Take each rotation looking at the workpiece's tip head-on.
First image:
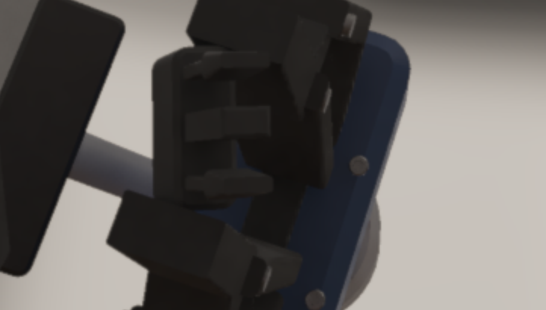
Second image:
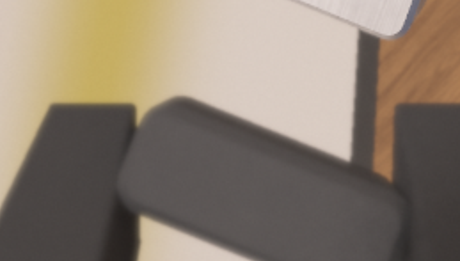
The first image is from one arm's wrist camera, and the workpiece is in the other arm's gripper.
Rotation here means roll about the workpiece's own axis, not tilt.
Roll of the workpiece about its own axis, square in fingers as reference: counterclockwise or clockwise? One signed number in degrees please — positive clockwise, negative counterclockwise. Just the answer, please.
-22

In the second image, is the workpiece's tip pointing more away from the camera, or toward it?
away
